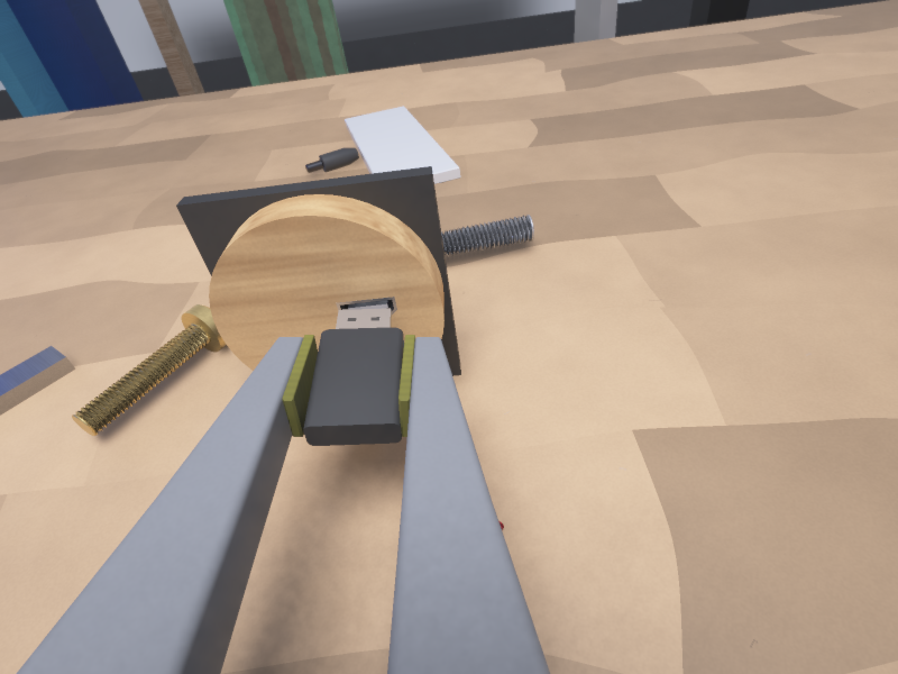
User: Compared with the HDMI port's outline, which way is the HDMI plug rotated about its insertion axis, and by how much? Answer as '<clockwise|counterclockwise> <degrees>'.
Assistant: clockwise 6.9
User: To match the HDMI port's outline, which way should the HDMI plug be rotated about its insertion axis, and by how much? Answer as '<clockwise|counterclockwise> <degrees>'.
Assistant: counterclockwise 6.9
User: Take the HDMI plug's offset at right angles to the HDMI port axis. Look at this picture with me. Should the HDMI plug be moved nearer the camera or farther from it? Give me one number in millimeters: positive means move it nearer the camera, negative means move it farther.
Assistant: -1.1 mm
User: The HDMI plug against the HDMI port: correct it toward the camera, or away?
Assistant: away
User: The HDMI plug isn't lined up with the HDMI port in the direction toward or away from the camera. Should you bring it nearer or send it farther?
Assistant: Farther
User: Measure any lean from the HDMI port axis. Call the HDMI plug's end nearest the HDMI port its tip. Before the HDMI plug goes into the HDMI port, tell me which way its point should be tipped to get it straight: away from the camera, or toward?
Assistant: Away
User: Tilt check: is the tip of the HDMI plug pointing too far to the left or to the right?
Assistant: left
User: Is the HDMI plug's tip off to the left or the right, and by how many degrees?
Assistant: The left, 2.9°
